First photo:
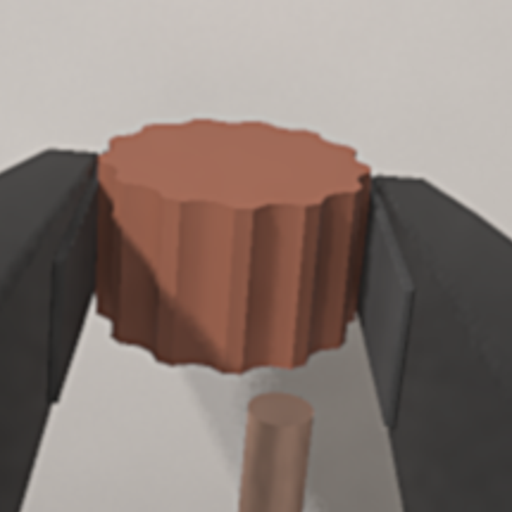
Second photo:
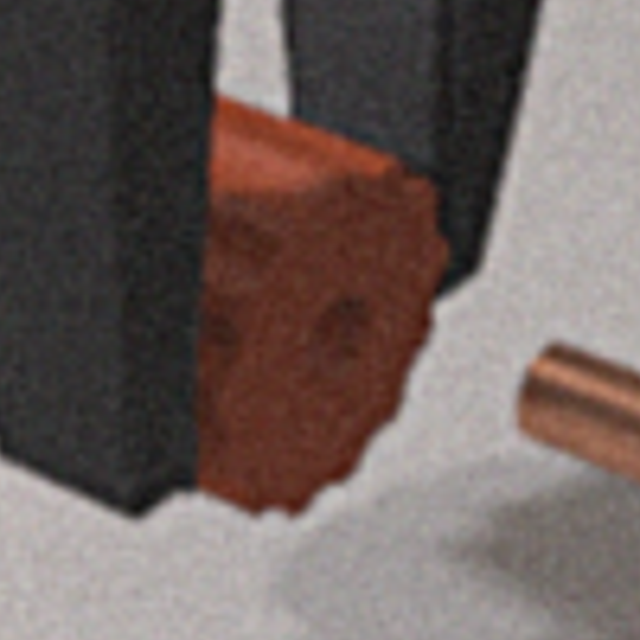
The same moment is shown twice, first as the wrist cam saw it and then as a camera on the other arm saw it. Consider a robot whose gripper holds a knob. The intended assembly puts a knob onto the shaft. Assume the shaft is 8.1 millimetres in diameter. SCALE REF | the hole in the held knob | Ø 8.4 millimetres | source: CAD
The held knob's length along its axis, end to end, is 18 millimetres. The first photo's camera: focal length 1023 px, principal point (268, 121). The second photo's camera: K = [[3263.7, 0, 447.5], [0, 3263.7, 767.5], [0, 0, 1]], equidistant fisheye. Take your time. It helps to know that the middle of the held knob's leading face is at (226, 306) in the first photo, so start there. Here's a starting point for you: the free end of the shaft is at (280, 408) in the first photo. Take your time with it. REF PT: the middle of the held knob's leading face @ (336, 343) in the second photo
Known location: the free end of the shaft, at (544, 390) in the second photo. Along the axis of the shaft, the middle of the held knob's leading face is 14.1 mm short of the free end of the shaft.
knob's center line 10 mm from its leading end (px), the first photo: (231, 226)
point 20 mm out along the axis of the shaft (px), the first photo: (296, 254)
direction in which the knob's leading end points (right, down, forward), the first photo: [-0.07, 0.96, 0.29]
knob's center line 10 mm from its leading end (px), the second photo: (233, 299)
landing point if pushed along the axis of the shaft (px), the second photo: (486, 401)
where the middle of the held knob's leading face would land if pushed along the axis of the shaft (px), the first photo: (216, 417)

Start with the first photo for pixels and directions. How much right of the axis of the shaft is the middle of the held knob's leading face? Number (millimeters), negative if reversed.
-7.5

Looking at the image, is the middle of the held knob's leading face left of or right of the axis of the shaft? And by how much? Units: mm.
7.5 mm left

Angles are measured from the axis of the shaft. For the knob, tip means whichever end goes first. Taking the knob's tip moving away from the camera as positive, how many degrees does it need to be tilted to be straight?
-3°

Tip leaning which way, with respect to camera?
Away from the camera.

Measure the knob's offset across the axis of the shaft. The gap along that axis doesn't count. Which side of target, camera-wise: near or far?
Near.

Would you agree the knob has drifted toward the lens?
Yes
